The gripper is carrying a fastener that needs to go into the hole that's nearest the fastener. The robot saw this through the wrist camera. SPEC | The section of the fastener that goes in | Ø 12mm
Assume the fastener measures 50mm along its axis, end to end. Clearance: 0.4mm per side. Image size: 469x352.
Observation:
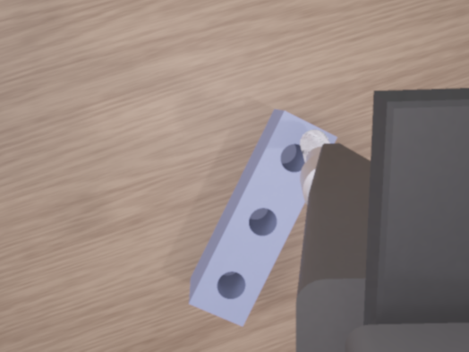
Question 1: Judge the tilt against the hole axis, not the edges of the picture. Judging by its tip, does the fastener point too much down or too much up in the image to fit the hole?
up
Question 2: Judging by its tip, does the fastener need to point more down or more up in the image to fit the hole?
down
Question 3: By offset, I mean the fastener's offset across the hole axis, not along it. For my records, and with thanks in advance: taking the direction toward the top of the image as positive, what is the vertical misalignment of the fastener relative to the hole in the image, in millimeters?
+8.2 mm
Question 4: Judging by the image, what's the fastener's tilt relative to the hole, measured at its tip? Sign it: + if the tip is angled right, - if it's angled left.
7°
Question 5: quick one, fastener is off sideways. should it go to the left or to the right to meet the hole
to the left
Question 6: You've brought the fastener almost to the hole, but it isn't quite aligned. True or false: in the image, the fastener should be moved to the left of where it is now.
True
